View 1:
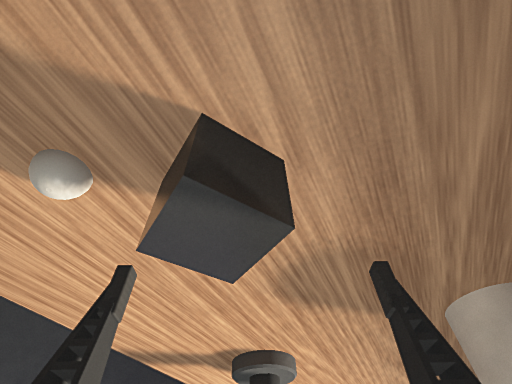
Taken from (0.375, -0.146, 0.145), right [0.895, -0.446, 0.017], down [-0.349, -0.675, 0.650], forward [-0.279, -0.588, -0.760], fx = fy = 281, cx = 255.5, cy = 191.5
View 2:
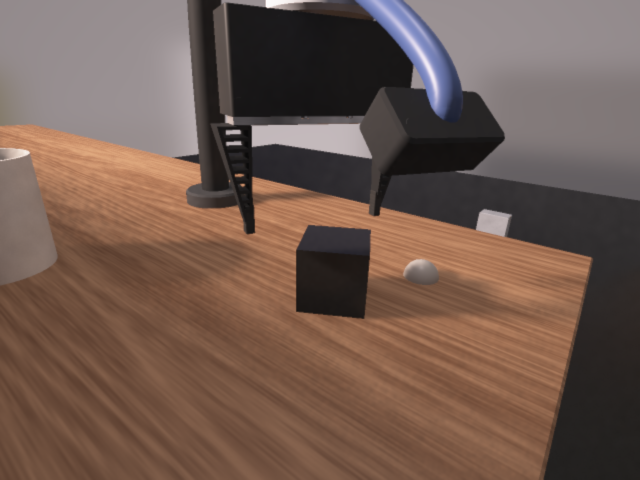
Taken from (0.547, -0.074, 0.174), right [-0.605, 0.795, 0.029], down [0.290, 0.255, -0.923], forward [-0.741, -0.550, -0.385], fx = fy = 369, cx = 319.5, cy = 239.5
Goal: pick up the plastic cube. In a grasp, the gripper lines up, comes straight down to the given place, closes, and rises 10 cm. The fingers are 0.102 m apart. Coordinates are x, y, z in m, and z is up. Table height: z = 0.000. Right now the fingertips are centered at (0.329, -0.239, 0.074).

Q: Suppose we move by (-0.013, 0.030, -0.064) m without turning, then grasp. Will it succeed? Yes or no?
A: No
